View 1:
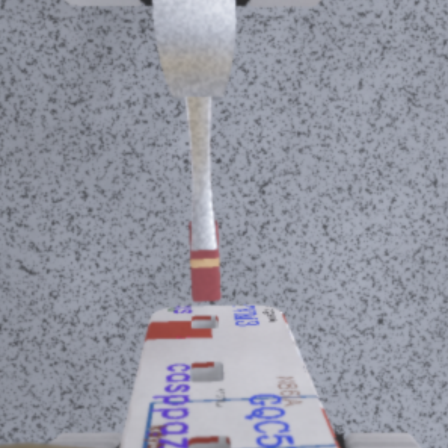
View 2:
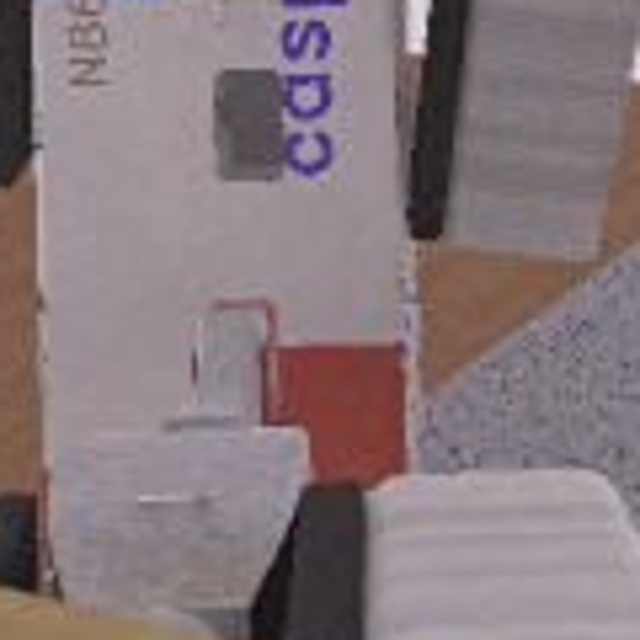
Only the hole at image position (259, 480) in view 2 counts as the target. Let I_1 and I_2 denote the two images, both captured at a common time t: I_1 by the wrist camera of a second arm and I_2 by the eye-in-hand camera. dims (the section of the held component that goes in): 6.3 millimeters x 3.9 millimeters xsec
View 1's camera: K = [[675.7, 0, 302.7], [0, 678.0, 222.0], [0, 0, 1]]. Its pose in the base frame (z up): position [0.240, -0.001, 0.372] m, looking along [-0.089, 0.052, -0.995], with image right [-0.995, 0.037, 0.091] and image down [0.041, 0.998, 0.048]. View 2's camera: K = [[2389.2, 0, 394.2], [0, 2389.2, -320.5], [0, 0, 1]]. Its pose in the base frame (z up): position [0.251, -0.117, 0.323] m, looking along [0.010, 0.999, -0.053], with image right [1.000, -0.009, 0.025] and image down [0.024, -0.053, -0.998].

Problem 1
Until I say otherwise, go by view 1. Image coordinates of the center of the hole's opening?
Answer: [205, 321]
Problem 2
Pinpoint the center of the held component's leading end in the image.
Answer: [206, 296]
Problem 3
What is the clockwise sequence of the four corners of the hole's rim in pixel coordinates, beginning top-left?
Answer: [191, 315], [218, 315], [219, 328], [191, 328]
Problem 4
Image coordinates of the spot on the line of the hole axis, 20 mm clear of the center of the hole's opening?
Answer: [205, 191]
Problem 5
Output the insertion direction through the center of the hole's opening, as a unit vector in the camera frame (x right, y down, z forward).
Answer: [-0.02, 0.99, 0.16]
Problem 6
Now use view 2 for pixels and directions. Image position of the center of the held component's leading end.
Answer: [243, 356]
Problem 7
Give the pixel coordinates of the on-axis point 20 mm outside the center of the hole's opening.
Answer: [221, 591]
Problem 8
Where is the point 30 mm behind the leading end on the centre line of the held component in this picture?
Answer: [201, 539]
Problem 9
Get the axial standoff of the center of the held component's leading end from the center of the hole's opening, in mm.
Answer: 6 mm
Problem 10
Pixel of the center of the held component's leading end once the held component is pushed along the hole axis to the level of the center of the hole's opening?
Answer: [254, 331]
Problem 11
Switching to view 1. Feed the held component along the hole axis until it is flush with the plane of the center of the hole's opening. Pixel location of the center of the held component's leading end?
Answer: [206, 340]
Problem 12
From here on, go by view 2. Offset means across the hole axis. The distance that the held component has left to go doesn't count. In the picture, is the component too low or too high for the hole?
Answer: It's too high in the picture.
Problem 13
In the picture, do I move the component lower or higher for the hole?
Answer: Move it lower in the picture.
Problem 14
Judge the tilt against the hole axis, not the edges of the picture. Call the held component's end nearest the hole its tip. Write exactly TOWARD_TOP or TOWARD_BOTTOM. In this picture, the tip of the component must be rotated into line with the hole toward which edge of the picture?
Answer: TOWARD_BOTTOM
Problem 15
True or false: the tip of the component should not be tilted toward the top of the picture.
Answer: True
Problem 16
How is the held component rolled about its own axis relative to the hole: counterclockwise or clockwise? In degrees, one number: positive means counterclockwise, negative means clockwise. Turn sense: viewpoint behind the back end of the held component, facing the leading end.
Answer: 0
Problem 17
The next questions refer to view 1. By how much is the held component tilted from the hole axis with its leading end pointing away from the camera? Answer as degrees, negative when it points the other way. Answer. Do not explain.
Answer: -2
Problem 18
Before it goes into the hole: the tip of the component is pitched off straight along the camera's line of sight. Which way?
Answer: Toward the lens
